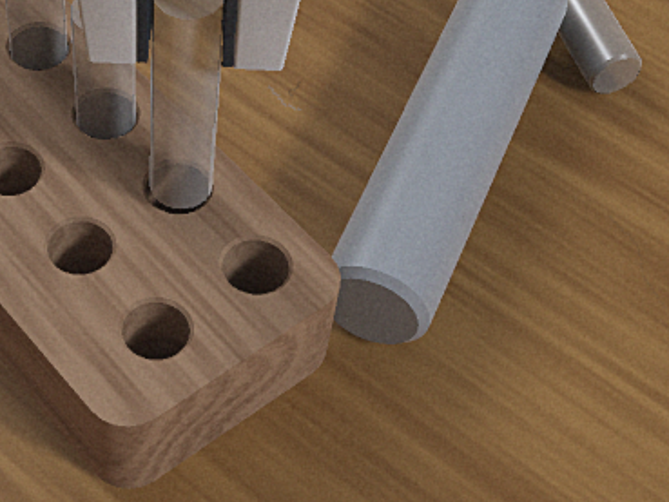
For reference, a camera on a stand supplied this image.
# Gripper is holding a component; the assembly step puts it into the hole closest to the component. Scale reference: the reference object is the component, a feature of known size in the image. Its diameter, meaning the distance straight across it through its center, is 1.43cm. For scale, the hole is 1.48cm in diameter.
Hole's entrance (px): (177, 186)
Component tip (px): (181, 186)
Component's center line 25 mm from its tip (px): (183, 115)
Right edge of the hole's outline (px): (210, 187)
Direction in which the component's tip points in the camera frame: [0.03, 0.52, 0.85]
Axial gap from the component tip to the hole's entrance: 2.7 mm
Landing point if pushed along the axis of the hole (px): (180, 193)

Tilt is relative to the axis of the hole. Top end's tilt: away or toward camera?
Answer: toward

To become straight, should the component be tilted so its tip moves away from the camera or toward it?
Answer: It should be tilted so its tip moves toward the camera.

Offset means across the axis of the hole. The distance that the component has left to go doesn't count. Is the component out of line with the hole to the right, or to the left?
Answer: right

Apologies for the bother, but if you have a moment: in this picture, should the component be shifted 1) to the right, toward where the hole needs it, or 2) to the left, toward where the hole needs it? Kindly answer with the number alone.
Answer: 2

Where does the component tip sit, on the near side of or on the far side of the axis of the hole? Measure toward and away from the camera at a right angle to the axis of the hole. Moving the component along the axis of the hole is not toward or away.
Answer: Near side

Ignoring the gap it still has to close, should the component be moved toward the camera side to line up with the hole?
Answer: No

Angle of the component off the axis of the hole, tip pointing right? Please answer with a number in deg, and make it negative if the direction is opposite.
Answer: 0
